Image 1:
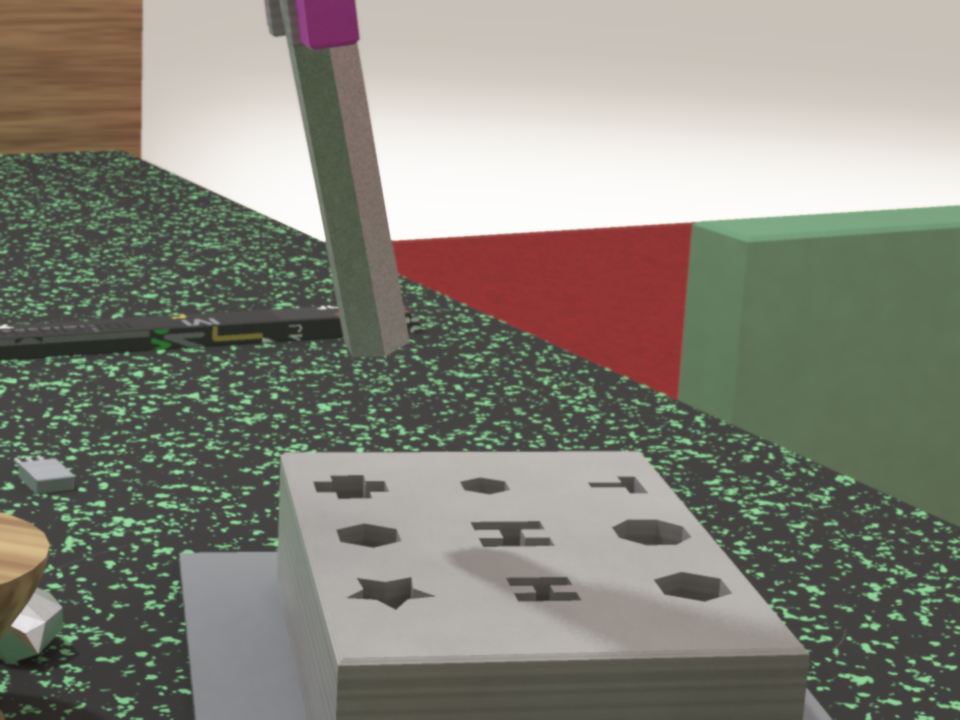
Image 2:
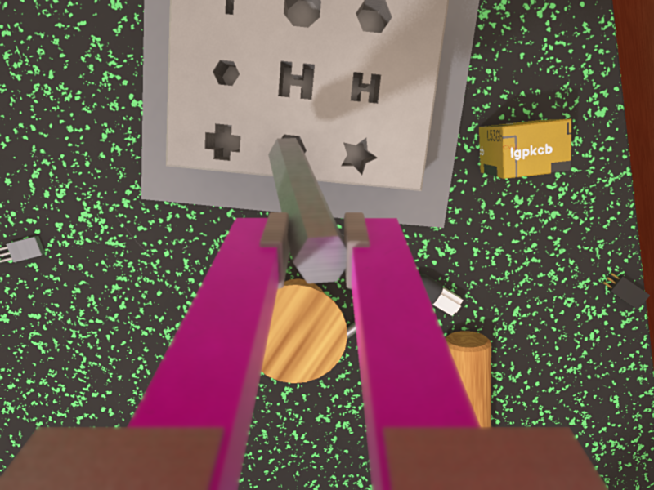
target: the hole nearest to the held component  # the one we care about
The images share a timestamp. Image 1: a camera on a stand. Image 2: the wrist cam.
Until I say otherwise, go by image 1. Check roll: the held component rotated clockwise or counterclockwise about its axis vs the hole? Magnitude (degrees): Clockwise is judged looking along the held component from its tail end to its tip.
Counterclockwise, 6 degrees
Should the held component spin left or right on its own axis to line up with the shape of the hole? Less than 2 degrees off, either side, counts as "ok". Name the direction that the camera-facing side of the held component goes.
Left
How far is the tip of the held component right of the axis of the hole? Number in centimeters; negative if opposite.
0.00
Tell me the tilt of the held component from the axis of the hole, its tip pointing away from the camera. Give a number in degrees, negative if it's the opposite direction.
12
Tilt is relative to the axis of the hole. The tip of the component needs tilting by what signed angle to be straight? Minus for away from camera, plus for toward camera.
+12°
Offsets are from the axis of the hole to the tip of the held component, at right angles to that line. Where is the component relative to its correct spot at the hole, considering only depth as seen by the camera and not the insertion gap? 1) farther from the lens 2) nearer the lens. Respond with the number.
2
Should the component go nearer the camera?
No
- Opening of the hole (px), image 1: (368, 535)
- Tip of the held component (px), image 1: (377, 342)
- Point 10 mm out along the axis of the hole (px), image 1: (370, 493)
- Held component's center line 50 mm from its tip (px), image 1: (338, 132)
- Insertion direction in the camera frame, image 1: [-0.05, 0.97, 0.26]
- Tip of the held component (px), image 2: (286, 153)
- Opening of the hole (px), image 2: (290, 149)
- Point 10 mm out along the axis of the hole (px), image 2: (289, 149)
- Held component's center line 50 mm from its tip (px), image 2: (301, 198)
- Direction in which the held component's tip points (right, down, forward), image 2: [-0.17, -0.45, 0.87]
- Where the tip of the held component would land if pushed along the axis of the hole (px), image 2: (292, 149)
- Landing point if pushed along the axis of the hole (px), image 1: (368, 536)
